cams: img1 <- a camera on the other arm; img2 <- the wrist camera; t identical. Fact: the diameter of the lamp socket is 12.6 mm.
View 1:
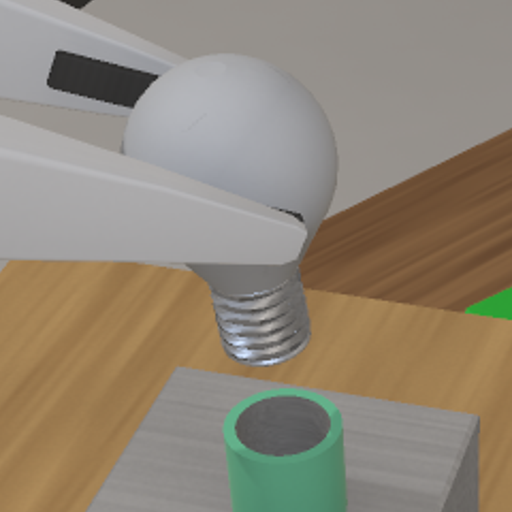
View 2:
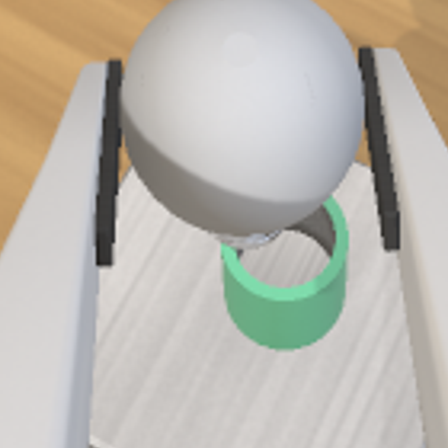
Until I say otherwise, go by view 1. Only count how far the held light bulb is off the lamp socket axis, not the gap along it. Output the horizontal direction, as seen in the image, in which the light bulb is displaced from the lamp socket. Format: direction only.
left
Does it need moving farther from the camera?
No.
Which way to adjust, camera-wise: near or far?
Near.
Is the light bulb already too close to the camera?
No
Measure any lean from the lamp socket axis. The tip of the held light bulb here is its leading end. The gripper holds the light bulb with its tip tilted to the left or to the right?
The tip is tilted to the right.
